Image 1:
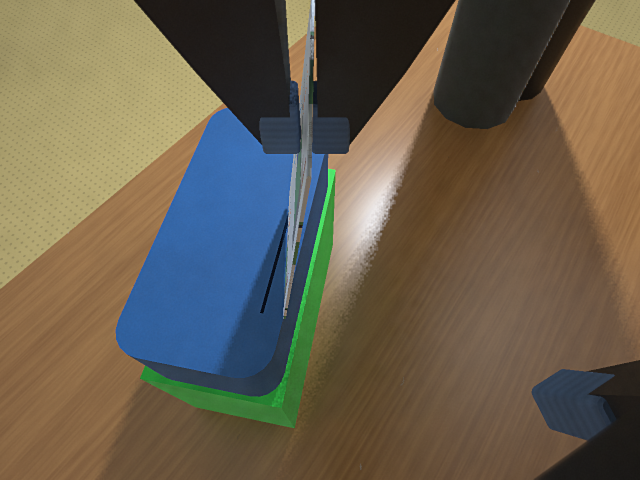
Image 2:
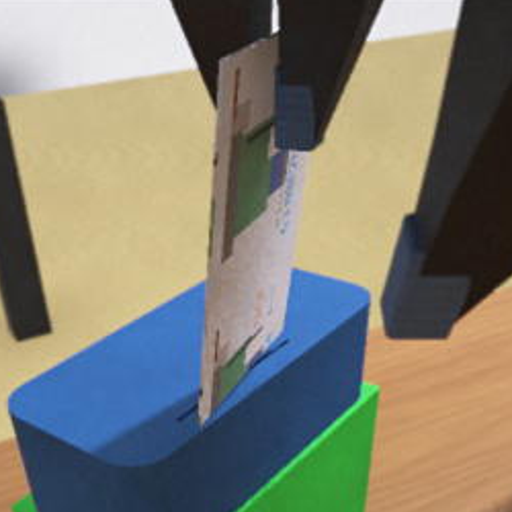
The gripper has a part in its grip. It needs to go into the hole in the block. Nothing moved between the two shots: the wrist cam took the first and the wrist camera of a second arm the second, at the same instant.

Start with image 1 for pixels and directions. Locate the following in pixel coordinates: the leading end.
[287, 251]
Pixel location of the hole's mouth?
[279, 249]
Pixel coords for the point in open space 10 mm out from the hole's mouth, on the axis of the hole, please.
[276, 237]
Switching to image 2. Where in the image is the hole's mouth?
[236, 377]
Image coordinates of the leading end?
[243, 374]
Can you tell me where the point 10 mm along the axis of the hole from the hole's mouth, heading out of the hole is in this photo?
[235, 347]
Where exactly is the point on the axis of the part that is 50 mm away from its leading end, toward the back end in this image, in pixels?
[262, 203]
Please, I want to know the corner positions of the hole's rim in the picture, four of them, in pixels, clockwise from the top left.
[177, 418], [284, 341], [288, 342], [181, 420]
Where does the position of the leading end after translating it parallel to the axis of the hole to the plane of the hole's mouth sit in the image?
[243, 385]
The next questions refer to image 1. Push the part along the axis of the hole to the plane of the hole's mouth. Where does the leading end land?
[288, 256]
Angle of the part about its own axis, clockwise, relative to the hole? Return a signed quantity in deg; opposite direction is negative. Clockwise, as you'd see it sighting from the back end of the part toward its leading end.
-10.9
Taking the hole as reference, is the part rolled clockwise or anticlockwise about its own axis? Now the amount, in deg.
Anticlockwise, 10.9°
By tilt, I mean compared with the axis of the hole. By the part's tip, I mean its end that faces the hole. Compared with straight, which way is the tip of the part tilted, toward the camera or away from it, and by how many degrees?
Away from the camera, 3.3°
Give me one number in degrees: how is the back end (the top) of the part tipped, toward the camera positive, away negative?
+3.3°
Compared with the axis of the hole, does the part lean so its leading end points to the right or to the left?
Left
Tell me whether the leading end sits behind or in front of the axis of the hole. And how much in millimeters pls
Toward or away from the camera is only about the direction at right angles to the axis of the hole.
In front, 3.7 mm
